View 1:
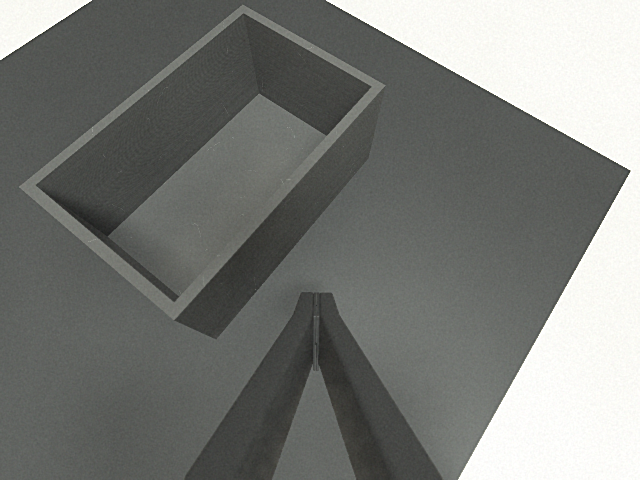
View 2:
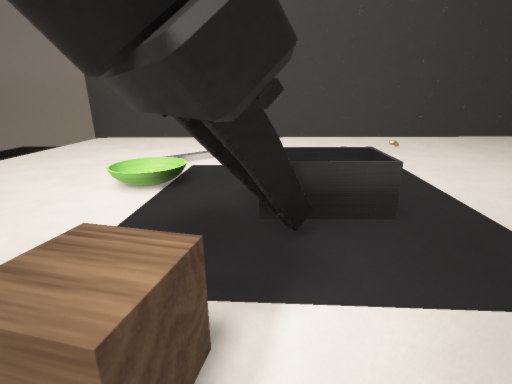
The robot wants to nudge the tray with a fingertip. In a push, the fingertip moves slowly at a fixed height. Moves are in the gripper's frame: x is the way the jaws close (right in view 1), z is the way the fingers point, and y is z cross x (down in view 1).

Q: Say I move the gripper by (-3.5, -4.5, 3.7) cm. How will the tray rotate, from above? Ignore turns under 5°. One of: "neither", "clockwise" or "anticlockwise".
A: neither
